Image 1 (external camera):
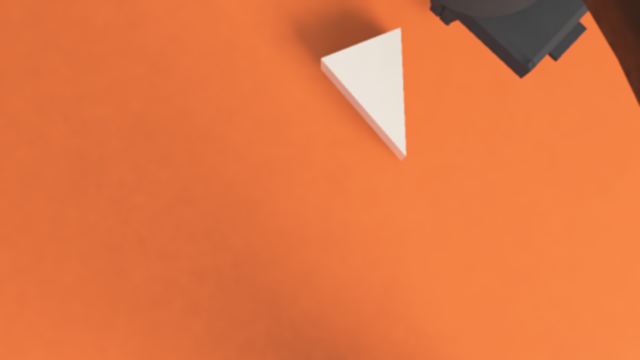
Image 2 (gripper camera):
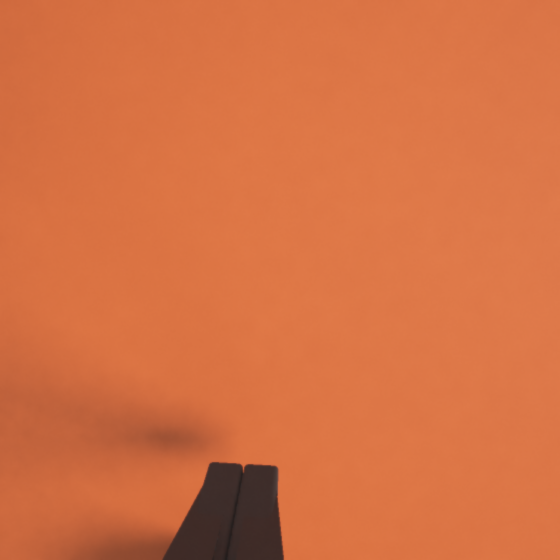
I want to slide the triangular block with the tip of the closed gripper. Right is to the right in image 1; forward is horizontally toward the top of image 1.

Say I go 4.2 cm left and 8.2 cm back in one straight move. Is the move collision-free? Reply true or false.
false
